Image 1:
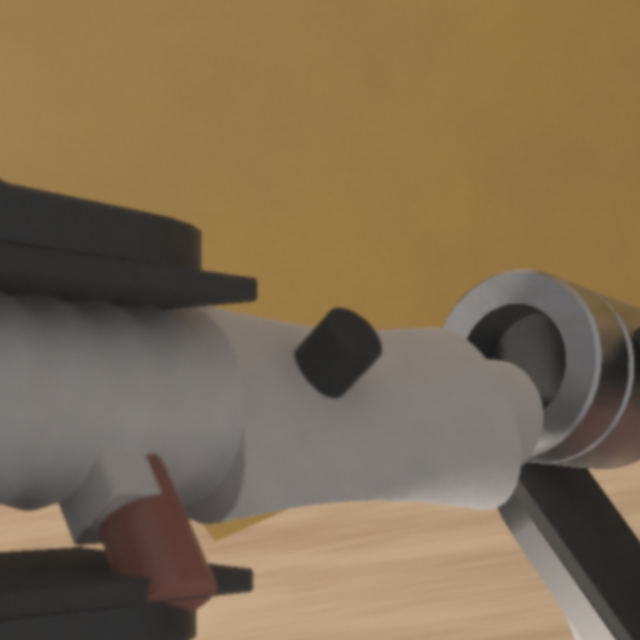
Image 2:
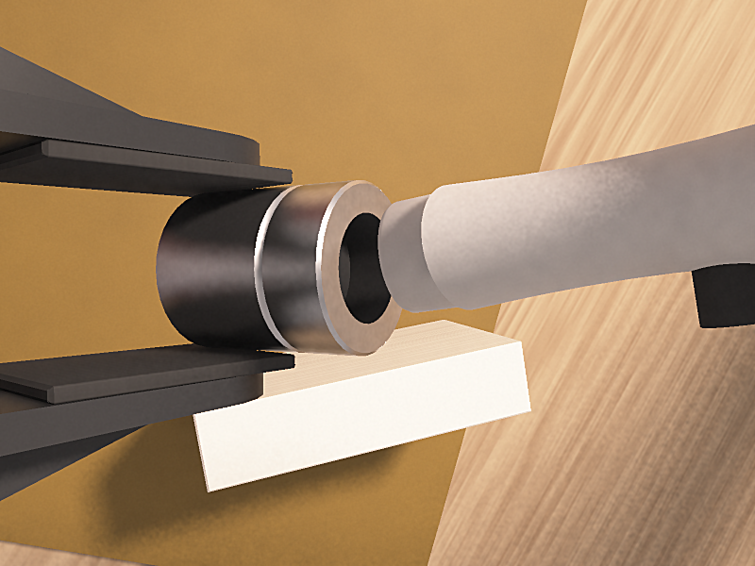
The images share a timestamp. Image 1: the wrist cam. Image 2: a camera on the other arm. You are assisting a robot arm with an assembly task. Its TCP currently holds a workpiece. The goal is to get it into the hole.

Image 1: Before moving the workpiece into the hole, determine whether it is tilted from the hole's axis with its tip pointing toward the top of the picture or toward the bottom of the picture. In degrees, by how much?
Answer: 5° up
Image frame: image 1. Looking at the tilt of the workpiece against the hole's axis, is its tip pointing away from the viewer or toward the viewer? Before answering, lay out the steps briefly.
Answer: If it were straight, the workpiece would be seen about 30° from end-on
It's seen about 37° from end-on
Its back end leans 37 - 30 = 7° away from the viewer, so its tip points toward the viewer
=> toward
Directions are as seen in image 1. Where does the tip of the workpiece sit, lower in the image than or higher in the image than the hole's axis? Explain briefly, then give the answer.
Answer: Tip at x=498, y=418, hole at x=511, y=363
Gap along the axis ≈ 8.5 mm
Pushed straight in, it lands at x=538, y=424
Its miss has a component of 54.8 px toward the bottom of the picture
Scale that way ≈ 9.39 px/mm
Offset = 54.8 / 9.39 = 5.8 mm
=> lower
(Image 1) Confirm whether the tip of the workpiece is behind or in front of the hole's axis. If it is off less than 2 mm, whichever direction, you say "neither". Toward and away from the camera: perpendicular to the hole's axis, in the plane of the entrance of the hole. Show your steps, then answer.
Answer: Image 1: tip at x=498, y=418, hole at x=511, y=363
Image 2: tip at x=403, y=257, hole at x=368, y=268
Let g be the gap along the axis, d the offset away from image 1's camera, and s the offset downward in image 1
s ≈ 5.8 mm
In image 1 it looks 0.0 mm out along the axis: 0.5 g + 0.86 d - 0.04 s = 0.0
In image 2 it looks 3.6 mm out along the axis: 0.86 g + 0.37 d - 0.35 s = 3.6
Solving: g = 8.6 mm, d = -4.7 mm
=> in front
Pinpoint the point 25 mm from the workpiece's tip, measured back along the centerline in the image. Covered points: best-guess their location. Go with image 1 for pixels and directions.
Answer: x=319, y=411
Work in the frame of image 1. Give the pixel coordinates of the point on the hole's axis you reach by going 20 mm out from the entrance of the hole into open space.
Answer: x=407, y=338
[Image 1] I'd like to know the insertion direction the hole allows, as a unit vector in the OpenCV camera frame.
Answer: [0.57, 0.05, 0.82]
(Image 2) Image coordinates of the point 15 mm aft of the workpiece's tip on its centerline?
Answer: x=548, y=232
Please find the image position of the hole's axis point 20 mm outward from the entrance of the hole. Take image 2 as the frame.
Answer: x=535, y=266
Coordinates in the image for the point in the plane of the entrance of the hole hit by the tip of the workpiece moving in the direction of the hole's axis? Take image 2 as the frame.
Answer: x=333, y=259
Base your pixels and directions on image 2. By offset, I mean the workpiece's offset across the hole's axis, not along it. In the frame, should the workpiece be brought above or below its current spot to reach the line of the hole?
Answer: Below
